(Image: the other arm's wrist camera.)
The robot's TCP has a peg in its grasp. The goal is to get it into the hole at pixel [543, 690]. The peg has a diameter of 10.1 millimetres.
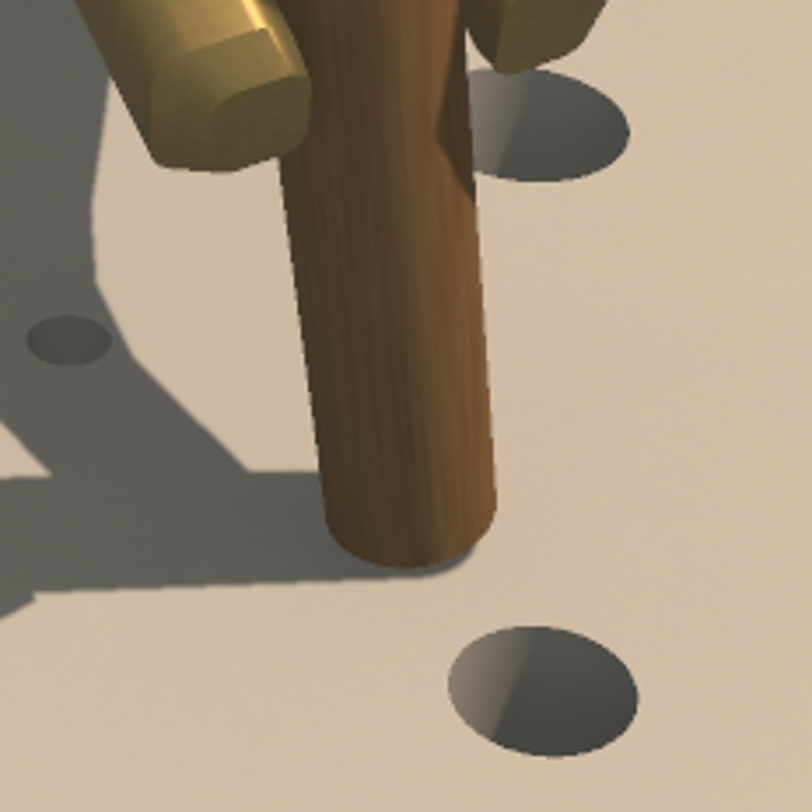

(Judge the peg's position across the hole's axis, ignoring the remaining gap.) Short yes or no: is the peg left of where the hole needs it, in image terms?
Yes
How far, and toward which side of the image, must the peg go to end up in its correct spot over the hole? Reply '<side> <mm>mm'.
right 9mm
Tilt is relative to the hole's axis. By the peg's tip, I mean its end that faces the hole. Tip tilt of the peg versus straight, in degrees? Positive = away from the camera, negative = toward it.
+6°
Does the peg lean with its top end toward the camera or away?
toward
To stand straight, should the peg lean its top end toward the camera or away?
away
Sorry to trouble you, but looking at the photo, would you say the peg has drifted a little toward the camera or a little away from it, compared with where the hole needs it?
away
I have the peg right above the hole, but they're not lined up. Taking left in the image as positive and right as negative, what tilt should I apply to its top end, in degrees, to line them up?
-8°
